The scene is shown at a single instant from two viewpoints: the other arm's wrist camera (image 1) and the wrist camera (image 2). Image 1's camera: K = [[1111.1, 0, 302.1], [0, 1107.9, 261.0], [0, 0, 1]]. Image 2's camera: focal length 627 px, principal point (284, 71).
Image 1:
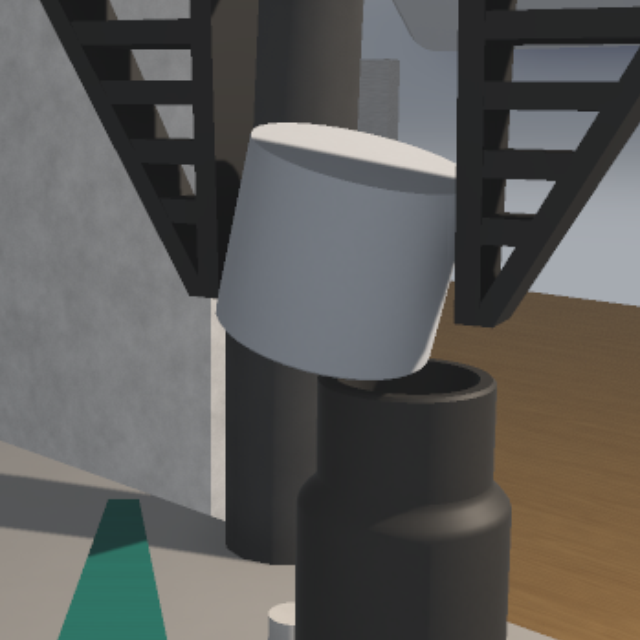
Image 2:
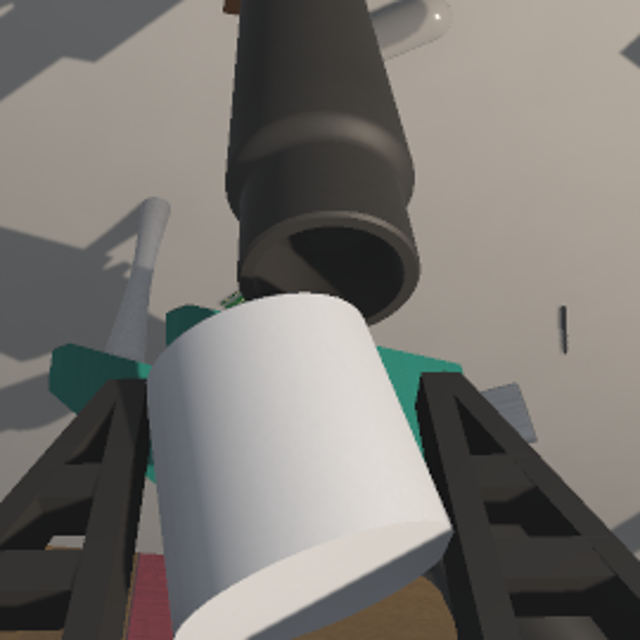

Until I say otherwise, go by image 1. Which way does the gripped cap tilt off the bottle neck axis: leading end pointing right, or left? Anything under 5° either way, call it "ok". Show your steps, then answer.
Leading end at (322, 330)
20 mm back along its center line: (355, 189)
If it were straight, that would be at (325, 181)
The difference has a component of 31.7 px right
At about 7.71 px/mm, that's 31.7 / 7.71 = 4.1 mm
Its rear end leans asin(4.1 / 20) = 12° that way, so its leading end points left
Final answer: left

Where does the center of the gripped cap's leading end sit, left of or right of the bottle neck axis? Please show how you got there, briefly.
Leading end at (322, 330), bottle neck at (406, 375)
Gap along the axis ≈ 6.7 mm
Pushed straight on, it lands at (321, 379)
Its miss has a component of 84.8 px left
Scale that way ≈ 7.38 px/mm
Offset = 84.8 / 7.38 = 11.5 mm
Final answer: left

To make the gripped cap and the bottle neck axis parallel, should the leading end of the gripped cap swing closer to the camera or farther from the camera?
closer

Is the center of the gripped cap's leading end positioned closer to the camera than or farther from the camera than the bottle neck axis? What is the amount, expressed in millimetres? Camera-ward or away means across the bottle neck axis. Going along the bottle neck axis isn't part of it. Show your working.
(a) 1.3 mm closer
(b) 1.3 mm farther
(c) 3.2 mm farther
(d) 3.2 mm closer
Image 1: leading end at (322, 330), bottle neck at (406, 375)
Image 2: leading end at (259, 362), bottle neck at (329, 280)
Let g be the gap along the axis, d the offset away from image 1's camera, and s the offset to the right in image 1
s ≈ -11.5 mm
In image 1 it looks 5.6 mm out along the axis: 0.97 g + 0.24 d + 0.01 s = 5.6
In image 2 it looks 9.3 mm out along the axis: 0.78 g - 0.6 d - 0.19 s = 9.3
Solving: g = 6.7 mm, d = -3.2 mm
Final answer: d

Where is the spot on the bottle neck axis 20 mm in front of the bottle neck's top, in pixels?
(410, 231)

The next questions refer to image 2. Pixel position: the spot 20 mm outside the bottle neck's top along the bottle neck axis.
(344, 435)

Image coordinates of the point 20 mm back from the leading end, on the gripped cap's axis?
(307, 540)

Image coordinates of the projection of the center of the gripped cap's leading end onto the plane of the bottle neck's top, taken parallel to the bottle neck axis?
(260, 317)

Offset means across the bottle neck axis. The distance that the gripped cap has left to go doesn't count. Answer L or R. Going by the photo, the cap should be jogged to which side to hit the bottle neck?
R
